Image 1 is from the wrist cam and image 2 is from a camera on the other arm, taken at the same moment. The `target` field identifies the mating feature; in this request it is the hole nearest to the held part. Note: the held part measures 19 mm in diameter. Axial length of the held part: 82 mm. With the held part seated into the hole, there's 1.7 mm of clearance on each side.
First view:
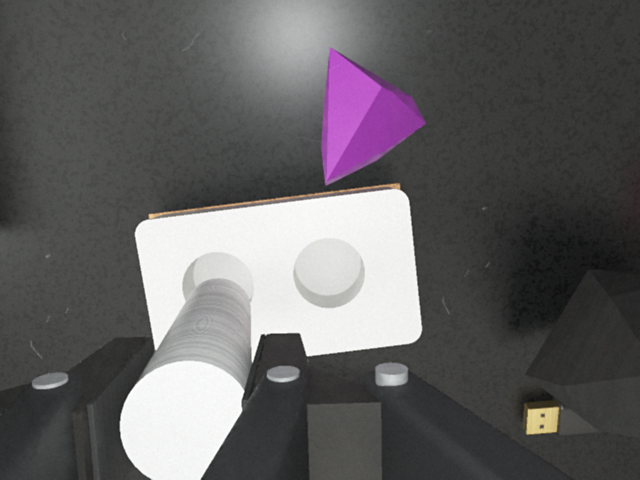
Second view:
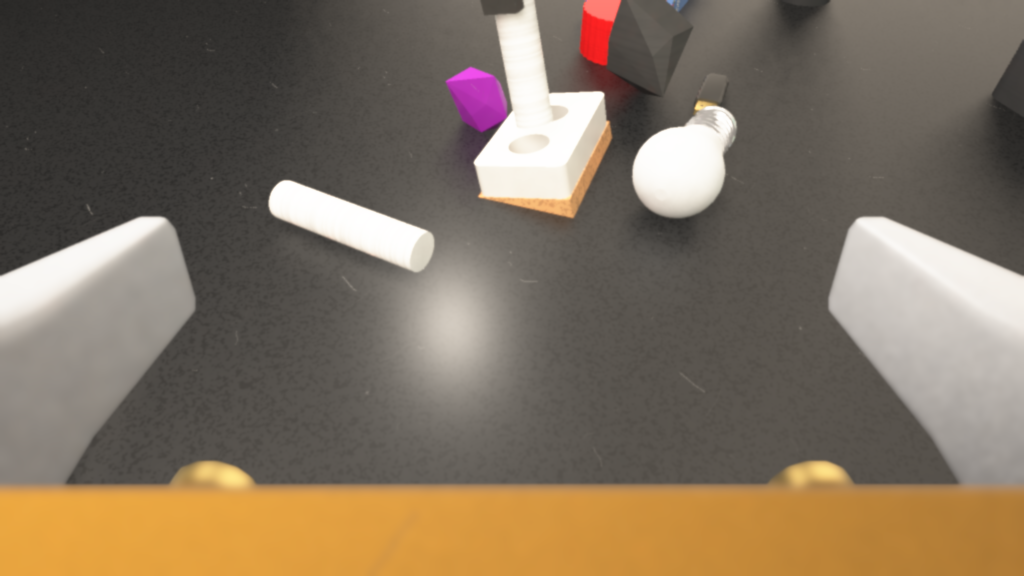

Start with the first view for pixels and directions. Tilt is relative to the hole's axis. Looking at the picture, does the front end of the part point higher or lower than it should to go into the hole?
lower
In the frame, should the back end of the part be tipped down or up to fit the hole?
down
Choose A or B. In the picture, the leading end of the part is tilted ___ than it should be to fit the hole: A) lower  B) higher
A
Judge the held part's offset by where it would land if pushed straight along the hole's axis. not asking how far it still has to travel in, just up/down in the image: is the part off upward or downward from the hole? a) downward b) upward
a
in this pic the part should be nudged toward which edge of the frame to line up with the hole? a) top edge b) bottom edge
a
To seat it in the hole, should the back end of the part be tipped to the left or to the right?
left
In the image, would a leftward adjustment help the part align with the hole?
Yes
